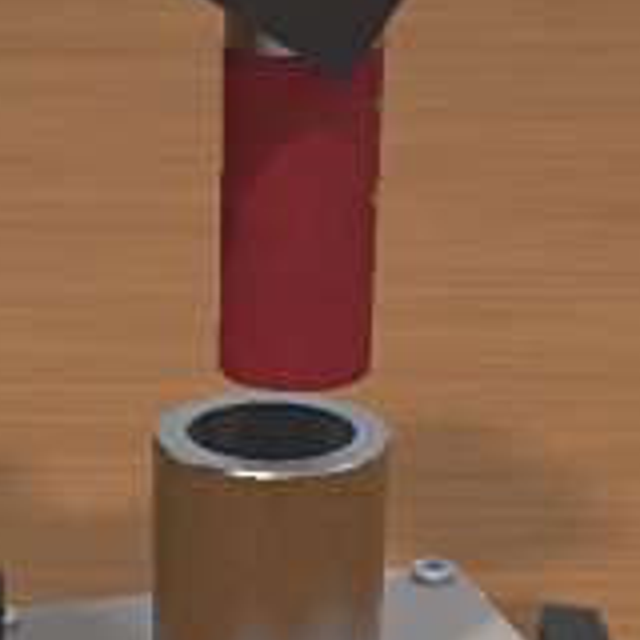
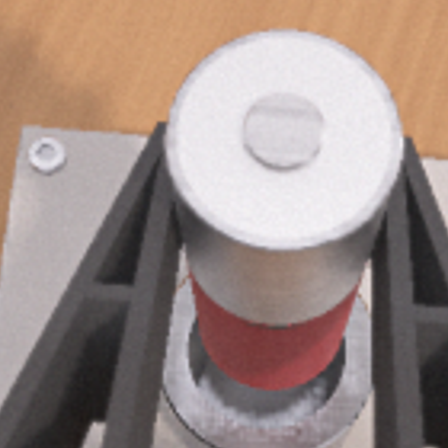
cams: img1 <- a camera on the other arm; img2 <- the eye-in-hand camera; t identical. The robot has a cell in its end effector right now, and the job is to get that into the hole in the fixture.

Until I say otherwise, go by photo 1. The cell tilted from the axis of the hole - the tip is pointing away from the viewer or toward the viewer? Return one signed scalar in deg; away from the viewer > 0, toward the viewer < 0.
0
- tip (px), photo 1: [294, 369]
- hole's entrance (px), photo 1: [271, 430]
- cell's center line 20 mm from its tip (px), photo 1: [298, 204]
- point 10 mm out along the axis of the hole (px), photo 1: [273, 351]
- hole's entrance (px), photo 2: [266, 349]
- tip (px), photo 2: [271, 318]
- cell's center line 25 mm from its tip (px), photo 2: [274, 267]
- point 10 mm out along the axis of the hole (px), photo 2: [267, 334]
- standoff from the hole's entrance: 8 mm
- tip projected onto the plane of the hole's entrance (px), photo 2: [270, 330]
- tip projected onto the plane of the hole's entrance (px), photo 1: [292, 429]
